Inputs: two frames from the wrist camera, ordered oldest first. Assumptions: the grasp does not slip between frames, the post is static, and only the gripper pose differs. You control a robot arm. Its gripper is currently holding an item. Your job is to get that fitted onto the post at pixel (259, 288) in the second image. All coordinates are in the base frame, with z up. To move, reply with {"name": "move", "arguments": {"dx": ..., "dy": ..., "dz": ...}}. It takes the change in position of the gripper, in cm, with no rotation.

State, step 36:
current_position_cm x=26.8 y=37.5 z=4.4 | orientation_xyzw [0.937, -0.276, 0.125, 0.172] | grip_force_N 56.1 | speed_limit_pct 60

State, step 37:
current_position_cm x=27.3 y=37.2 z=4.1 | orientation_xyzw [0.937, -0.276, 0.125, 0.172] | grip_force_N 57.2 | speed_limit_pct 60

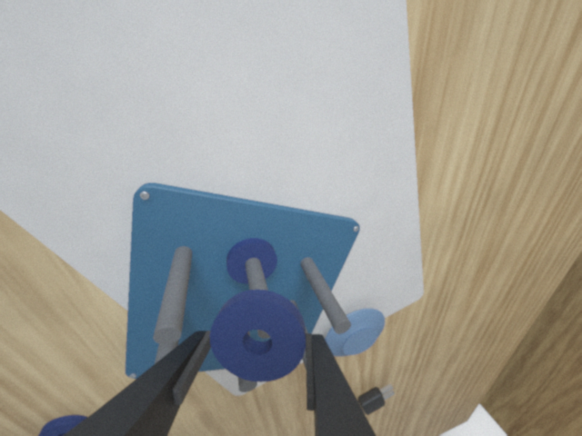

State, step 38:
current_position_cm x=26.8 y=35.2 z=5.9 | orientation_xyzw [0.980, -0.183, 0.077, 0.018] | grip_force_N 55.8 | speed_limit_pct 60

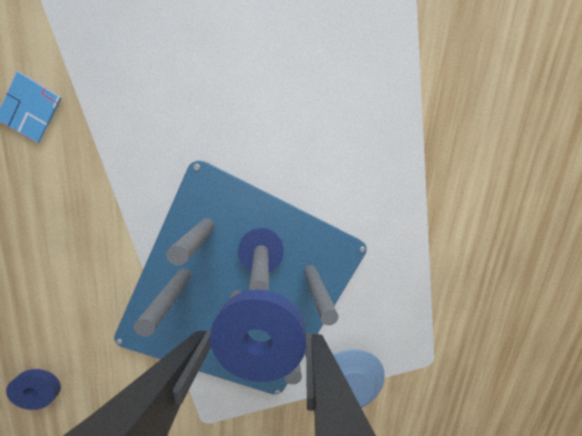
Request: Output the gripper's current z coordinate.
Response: 5.9
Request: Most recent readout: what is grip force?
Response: 55.8 N
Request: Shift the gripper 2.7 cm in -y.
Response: {"name": "move", "arguments": {"dx": 0.0, "dy": -2.7, "dz": 0.0}}
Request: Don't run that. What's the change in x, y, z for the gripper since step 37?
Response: x=-0.5 y=-2.0 z=1.8
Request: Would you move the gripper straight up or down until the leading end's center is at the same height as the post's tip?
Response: {"name": "move", "arguments": {"dx": 0.0, "dy": 0.0, "dz": -3.2}}
